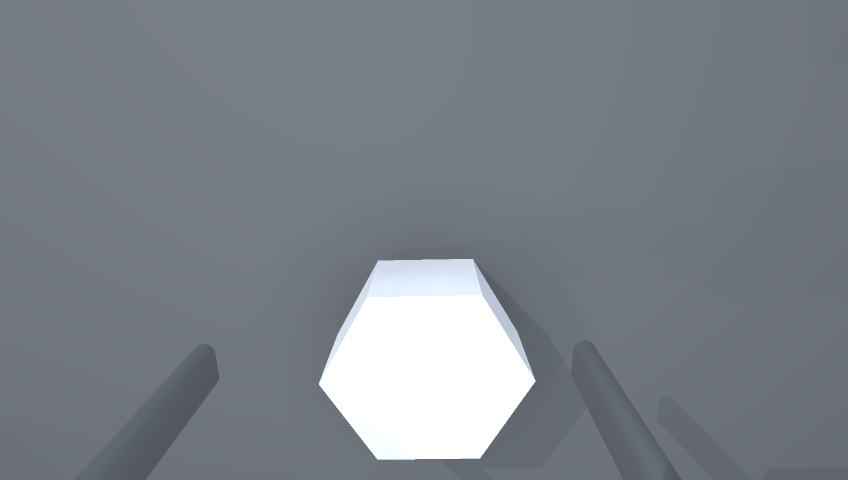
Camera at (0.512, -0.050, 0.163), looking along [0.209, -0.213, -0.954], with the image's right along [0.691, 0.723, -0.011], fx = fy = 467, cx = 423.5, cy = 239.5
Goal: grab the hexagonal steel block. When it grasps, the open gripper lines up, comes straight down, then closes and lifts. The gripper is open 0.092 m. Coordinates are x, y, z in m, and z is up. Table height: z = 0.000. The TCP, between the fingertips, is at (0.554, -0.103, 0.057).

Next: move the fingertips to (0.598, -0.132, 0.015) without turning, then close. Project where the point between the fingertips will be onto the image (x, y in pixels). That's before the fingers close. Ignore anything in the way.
(429, 422)

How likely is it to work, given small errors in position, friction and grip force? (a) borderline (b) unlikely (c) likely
b
